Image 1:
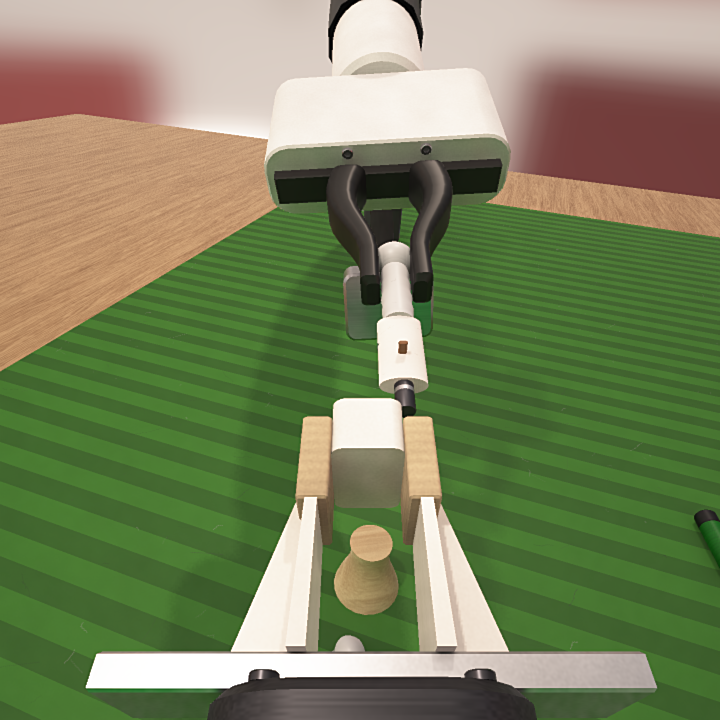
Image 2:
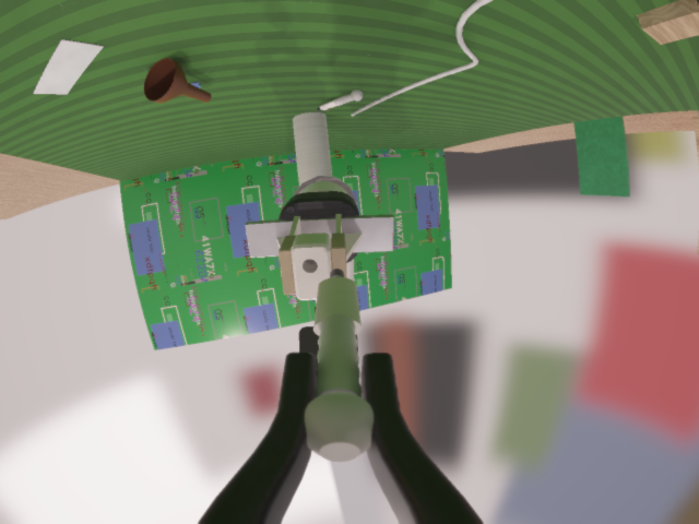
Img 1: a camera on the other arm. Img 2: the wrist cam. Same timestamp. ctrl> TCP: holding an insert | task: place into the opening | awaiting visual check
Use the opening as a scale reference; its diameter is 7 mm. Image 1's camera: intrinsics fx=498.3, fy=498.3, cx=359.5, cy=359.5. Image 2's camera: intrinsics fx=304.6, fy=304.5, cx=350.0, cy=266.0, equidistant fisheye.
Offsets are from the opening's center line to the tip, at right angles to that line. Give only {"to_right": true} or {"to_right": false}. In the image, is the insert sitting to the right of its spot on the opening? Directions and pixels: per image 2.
{"to_right": true}
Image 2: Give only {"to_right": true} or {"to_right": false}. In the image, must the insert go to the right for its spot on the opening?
{"to_right": false}
